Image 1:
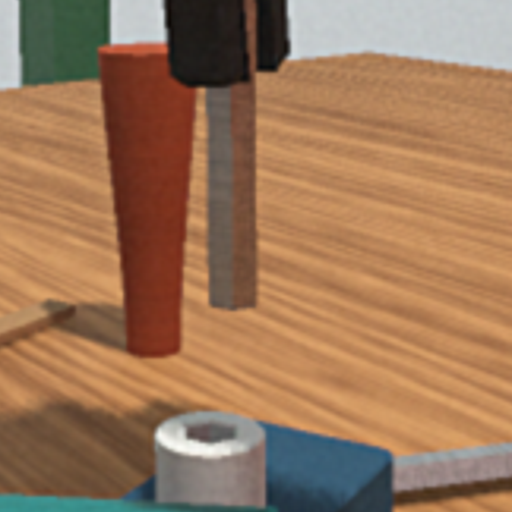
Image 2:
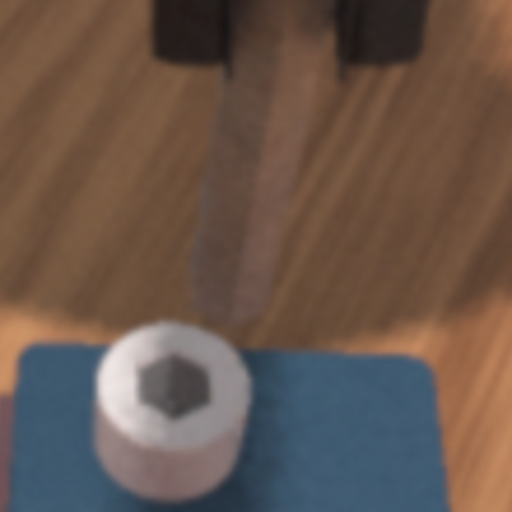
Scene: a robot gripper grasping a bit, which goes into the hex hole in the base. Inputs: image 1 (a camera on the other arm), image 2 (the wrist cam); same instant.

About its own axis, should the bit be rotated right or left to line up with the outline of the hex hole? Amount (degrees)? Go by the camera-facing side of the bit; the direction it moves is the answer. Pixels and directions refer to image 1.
0°
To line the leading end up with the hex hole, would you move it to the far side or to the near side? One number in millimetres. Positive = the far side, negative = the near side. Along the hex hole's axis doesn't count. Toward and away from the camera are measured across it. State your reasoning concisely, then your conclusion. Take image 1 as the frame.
Image 1: leading end at [232, 303], hex hole at [210, 431]
Image 2: leading end at [226, 295], hex hole at [174, 384]
Let g be the gap along the axis, d the offset away from image 1's camera, and s the offset to the right in image 1
s ≈ 3.9 mm
In image 1 it looks 20.3 mm out along the axis: 0.92 g + 0.38 d = 20.3
In image 2 it looks 4.3 mm across the axis (right is positive): 0.81 d + 0.59 s = 4.3
Solving: g = 21.0 mm, d = 2.5 mm
So: -2.5
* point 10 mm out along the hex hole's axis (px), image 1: [209, 373]
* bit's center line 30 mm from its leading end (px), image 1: [230, 124]
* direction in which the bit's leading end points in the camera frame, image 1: [0.02, 1.00, 0.09]
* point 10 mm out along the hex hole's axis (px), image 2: [180, 336]
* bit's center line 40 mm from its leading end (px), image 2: [279, 15]
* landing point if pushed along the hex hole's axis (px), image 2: [208, 401]
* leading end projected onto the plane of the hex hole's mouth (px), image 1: [234, 425]
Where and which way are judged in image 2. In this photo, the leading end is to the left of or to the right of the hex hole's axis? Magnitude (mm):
right, 4.4 mm
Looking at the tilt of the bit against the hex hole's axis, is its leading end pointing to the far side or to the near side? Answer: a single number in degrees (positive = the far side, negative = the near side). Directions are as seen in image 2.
0
